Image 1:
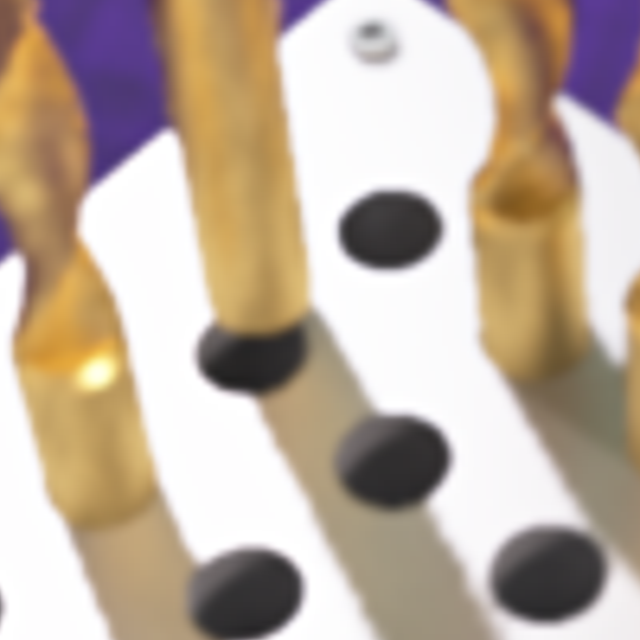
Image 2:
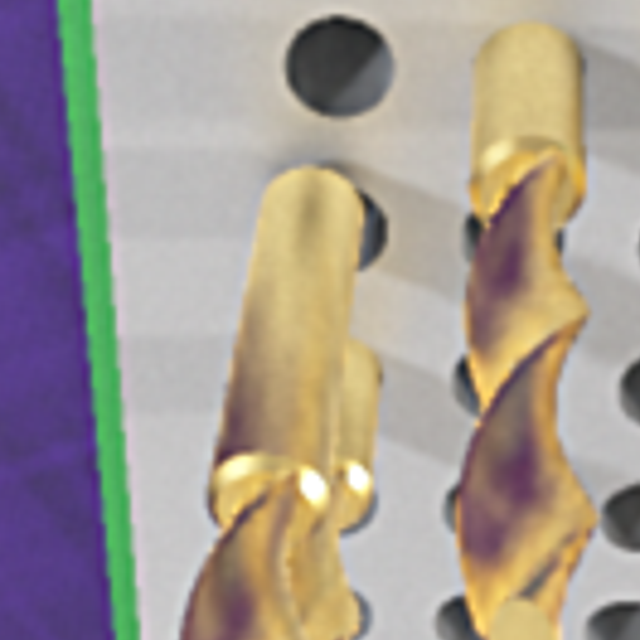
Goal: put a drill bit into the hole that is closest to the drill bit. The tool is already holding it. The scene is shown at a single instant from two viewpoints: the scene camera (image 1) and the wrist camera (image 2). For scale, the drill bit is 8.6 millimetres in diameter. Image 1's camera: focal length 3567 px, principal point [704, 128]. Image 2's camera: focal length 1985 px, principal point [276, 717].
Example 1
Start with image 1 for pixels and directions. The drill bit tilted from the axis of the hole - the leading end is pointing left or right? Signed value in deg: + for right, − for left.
-0.2
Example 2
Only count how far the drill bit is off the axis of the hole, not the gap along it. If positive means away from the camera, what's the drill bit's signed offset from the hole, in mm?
+3.5 mm
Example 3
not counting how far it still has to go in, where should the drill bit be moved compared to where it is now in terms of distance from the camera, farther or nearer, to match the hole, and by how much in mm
nearer, 3.5 mm
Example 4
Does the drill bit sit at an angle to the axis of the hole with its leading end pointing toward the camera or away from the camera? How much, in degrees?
toward, 0.7°
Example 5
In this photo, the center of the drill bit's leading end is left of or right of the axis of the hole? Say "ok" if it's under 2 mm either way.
ok
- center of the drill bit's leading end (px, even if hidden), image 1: [260, 293]
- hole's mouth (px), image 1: [249, 350]
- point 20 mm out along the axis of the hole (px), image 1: [219, 181]
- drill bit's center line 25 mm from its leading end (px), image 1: [224, 71]
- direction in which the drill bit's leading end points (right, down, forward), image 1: [0.00, 0.65, 0.76]
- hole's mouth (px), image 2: [336, 231]
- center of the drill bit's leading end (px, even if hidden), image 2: [312, 208]
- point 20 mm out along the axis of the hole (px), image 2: [319, 372]
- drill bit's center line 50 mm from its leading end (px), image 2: [249, 615]
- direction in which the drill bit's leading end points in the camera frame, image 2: [0.10, -0.71, 0.70]
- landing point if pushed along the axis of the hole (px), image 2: [314, 195]
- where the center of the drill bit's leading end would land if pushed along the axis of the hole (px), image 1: [263, 310]
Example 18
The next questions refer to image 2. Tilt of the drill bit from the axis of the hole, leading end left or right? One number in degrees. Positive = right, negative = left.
0.4
